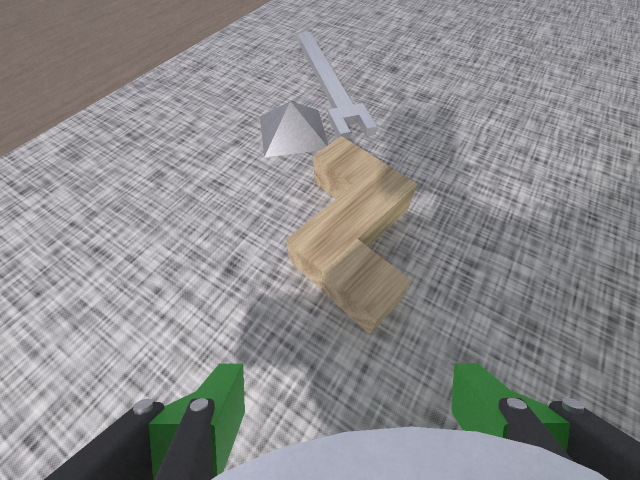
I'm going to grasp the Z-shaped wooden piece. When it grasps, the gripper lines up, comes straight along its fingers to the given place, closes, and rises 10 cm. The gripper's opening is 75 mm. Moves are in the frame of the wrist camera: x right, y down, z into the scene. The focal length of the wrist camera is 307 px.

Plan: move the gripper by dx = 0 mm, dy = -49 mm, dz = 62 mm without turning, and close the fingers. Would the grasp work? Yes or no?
Yes

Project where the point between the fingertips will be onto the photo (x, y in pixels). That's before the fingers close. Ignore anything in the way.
(338, 247)

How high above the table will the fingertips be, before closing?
15 mm

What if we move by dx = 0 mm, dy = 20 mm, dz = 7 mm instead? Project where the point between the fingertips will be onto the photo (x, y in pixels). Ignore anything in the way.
(346, 432)

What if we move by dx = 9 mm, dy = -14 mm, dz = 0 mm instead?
(372, 351)

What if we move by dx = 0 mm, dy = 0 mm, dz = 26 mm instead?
(342, 359)

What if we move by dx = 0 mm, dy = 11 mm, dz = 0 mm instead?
(348, 418)

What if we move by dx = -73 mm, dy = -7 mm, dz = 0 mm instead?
(145, 370)
